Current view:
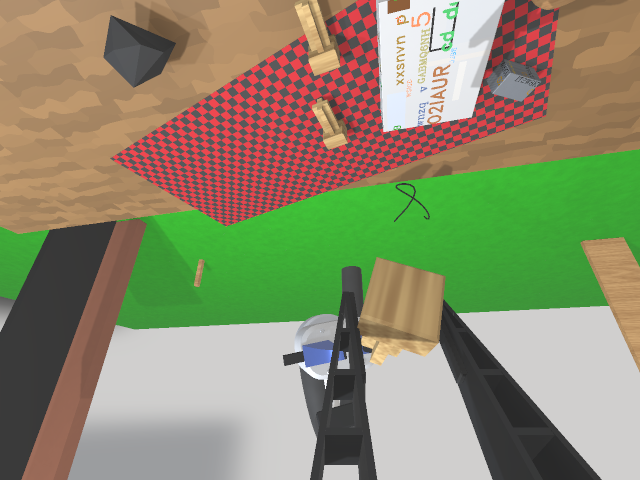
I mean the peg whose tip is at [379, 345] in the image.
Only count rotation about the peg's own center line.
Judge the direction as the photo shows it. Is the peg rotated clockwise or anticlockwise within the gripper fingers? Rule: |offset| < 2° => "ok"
clockwise
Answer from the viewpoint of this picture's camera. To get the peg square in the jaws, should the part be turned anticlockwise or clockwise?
anticlockwise
